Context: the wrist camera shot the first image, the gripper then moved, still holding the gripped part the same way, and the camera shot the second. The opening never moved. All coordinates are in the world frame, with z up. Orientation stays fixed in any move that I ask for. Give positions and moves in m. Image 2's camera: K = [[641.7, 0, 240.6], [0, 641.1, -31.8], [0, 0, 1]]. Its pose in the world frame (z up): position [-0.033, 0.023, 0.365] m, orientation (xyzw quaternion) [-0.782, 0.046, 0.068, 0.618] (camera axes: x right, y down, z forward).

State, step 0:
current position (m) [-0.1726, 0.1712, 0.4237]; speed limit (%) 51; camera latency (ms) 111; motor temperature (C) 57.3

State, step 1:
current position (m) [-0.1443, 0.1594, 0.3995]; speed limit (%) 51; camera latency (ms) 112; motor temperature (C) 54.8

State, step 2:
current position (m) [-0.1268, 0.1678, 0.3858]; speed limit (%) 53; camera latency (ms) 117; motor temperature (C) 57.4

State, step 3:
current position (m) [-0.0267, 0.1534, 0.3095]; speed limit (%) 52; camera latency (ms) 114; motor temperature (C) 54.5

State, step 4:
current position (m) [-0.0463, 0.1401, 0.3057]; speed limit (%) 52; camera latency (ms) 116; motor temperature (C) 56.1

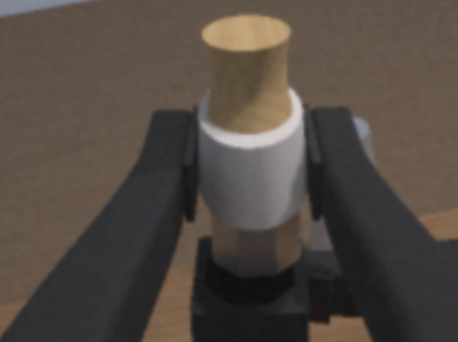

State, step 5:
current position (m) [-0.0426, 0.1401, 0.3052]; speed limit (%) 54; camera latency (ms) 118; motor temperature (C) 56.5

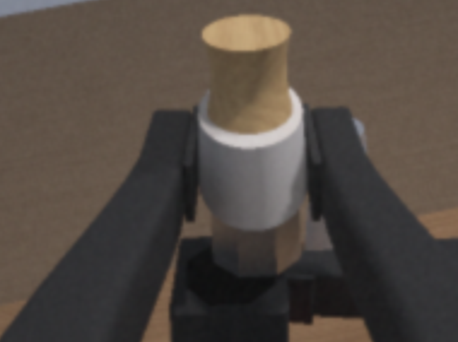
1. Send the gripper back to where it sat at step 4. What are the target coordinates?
[-0.0463, 0.1401, 0.3057]
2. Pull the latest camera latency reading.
118 ms
